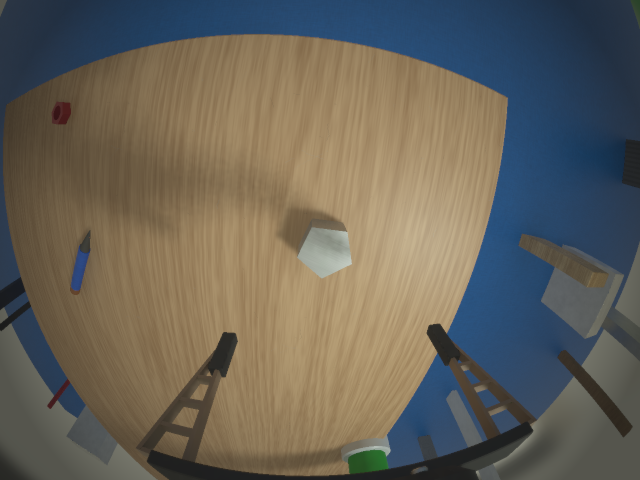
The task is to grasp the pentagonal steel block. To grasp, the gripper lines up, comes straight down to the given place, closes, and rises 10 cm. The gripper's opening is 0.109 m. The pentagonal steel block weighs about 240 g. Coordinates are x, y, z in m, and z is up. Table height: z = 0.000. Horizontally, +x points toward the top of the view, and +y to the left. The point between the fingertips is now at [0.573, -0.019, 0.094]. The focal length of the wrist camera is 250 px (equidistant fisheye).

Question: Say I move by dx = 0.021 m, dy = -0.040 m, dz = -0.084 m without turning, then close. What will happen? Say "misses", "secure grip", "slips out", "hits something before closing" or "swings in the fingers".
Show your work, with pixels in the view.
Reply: Open fingertips: [308, 248] and [433, 245]
Their height above the table: 0.010 m
Way in: a finger hits the pentagonal steel block at [306, 252].
Answer: hits something before closing

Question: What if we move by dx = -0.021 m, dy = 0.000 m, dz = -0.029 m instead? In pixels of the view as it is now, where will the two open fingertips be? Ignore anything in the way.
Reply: [252, 332] and [406, 326]

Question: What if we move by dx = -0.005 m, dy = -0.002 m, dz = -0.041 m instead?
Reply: [255, 305] and [406, 299]

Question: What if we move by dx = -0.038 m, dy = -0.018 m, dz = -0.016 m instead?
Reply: [278, 363] and [429, 352]

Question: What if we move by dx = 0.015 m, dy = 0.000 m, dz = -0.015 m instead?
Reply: [239, 300] and [422, 293]

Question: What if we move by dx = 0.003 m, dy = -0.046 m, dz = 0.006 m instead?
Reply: [319, 342] and [492, 321]

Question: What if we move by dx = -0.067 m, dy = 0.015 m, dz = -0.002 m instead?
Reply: [236, 398] and [384, 396]

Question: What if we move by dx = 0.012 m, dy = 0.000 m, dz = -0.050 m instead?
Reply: [252, 278] and [403, 274]
